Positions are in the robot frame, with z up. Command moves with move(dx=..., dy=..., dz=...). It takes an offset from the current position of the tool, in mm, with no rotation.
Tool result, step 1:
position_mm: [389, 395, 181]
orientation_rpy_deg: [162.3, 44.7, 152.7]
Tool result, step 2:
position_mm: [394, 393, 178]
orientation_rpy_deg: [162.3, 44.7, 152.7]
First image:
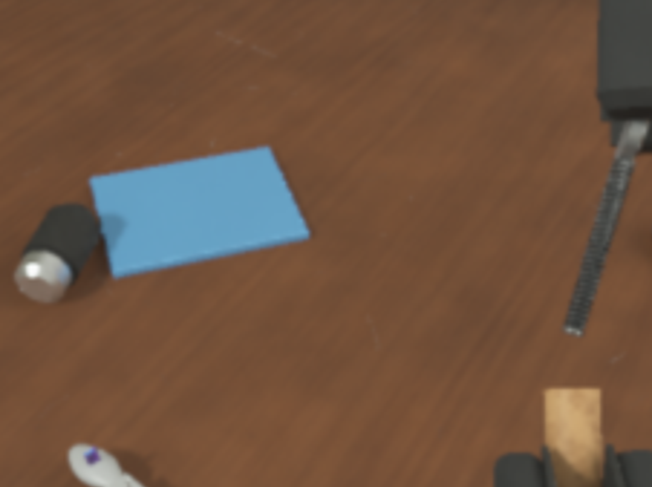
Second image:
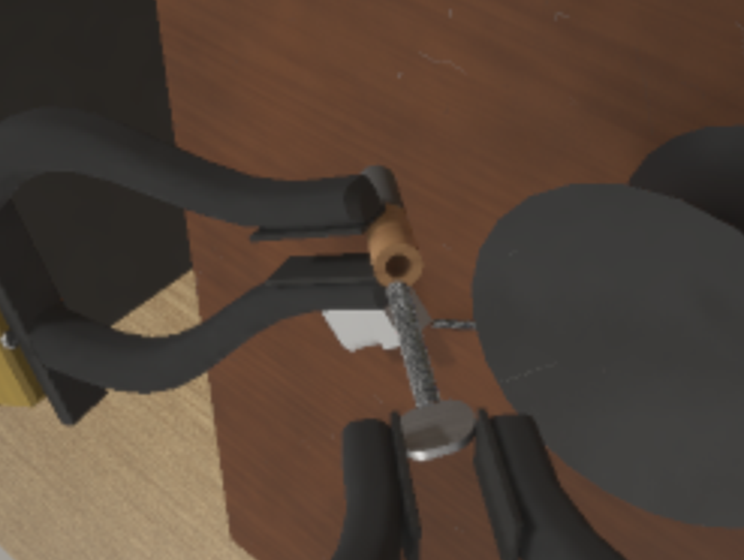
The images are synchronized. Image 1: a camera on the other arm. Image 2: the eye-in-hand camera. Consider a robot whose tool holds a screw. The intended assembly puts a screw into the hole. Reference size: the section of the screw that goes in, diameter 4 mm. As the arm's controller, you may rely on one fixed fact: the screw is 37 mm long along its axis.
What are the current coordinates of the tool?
[394, 393, 178]
